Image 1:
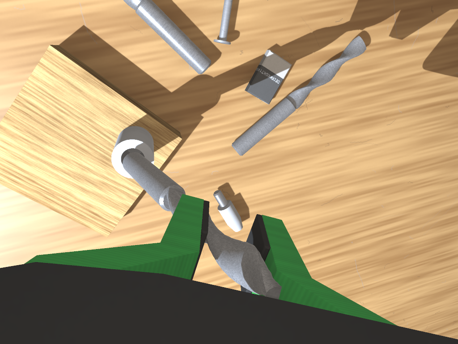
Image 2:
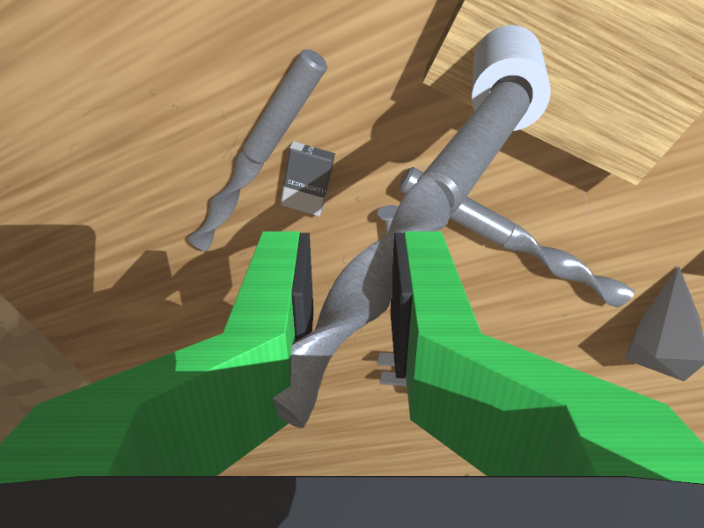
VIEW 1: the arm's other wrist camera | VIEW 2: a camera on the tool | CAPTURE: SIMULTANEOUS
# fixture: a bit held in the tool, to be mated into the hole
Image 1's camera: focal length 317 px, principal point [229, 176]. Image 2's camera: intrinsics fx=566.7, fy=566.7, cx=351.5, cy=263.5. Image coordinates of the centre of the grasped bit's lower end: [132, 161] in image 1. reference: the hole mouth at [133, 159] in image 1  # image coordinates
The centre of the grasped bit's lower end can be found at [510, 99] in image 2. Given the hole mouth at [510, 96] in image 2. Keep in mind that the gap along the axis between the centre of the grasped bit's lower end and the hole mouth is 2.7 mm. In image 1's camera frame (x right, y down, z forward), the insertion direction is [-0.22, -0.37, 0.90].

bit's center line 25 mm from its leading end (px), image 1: [153, 181]
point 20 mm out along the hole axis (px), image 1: [130, 175]
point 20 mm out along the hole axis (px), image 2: [513, 132]
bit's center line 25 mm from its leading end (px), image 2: [471, 150]
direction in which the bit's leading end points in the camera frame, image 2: [0.50, -0.61, 0.61]
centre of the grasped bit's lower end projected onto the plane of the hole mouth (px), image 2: [510, 95]
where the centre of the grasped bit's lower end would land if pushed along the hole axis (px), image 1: [133, 160]
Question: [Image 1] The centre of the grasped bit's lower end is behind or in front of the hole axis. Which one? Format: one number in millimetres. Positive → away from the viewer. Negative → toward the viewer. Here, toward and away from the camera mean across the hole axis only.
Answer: 0
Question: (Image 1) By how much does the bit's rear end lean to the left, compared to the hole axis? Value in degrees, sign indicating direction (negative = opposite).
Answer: -20
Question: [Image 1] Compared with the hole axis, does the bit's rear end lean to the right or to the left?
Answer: right
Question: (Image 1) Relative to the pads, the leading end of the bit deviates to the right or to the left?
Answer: left
